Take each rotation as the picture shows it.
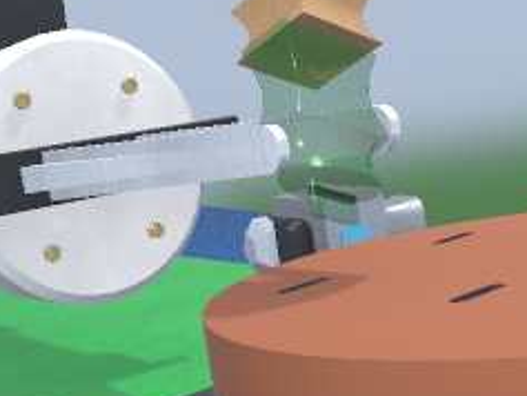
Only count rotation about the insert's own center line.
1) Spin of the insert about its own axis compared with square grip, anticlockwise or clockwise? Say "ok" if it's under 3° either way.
clockwise
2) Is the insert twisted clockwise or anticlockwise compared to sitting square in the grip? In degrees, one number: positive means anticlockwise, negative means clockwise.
-13
